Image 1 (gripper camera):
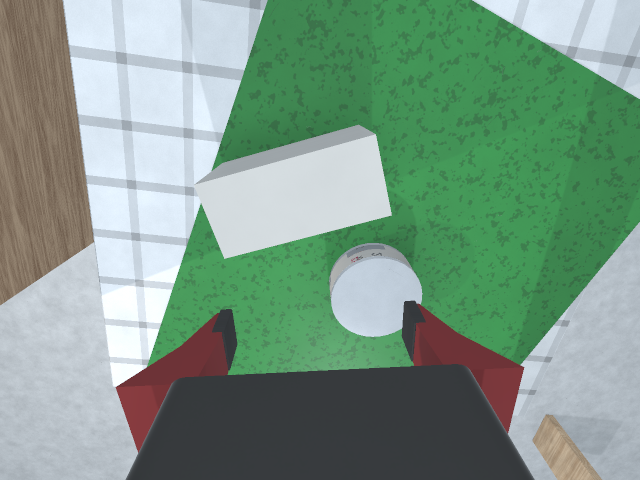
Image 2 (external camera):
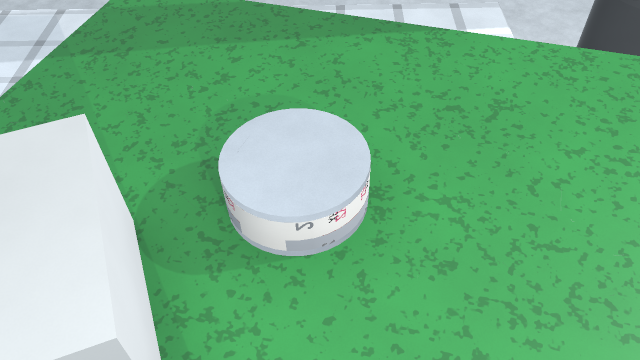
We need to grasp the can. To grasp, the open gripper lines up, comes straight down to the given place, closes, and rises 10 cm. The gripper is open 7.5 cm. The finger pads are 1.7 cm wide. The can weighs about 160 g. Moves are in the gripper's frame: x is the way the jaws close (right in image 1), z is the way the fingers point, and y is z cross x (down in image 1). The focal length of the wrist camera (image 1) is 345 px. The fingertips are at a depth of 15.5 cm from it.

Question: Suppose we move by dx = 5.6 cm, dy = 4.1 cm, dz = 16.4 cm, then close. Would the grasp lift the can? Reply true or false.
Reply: false

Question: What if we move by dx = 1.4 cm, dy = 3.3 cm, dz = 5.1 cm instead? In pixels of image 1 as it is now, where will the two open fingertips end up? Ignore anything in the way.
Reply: (280, 319) and (400, 313)

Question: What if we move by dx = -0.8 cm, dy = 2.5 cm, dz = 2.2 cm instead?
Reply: (234, 342) and (374, 335)

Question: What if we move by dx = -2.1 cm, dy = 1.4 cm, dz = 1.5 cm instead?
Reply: (202, 333) and (351, 326)

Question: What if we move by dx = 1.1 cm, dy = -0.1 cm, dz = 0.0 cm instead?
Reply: (259, 324) and (426, 316)

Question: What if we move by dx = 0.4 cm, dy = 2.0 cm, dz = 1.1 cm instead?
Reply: (252, 346) and (402, 338)

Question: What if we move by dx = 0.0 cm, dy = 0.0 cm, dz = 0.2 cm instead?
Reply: (235, 324) and (401, 316)

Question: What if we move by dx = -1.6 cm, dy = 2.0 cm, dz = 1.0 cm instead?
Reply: (211, 349) and (362, 342)

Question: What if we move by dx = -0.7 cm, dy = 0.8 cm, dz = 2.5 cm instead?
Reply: (232, 311) and (376, 304)
